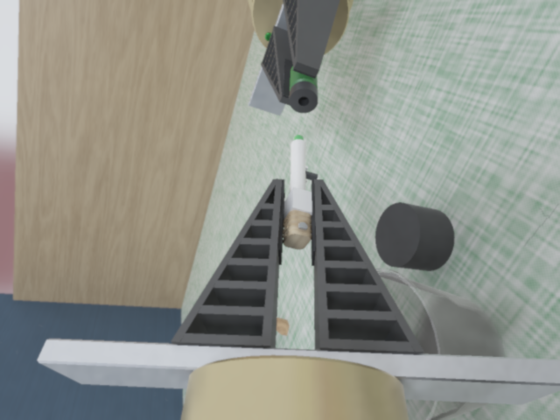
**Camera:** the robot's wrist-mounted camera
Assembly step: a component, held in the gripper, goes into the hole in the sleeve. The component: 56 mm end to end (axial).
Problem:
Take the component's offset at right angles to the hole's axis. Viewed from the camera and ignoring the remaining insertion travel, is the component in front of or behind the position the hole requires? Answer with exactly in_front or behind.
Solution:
behind
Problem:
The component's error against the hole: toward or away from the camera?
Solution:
Away
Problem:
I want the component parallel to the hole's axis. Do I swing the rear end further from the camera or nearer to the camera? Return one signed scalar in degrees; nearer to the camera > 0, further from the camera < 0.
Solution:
0
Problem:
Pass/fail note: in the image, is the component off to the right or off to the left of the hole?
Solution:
Off to the left
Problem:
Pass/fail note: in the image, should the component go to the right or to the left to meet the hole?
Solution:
To the right
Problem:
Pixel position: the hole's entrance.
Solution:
(303, 101)
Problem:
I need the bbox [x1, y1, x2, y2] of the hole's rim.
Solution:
[298, 96, 309, 106]
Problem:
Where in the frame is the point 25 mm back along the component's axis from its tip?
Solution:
(298, 178)
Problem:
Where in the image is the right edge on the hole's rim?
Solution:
(309, 101)
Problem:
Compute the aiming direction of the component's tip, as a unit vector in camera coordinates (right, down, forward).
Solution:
[0.05, -0.77, 0.64]
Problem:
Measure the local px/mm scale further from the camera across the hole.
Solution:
2.0
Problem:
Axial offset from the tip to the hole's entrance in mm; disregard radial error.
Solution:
5.0 mm
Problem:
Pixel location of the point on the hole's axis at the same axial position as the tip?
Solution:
(303, 108)
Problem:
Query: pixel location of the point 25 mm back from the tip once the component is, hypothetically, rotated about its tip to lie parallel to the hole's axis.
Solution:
(298, 178)
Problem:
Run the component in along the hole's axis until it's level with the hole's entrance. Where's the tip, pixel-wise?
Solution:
(298, 131)
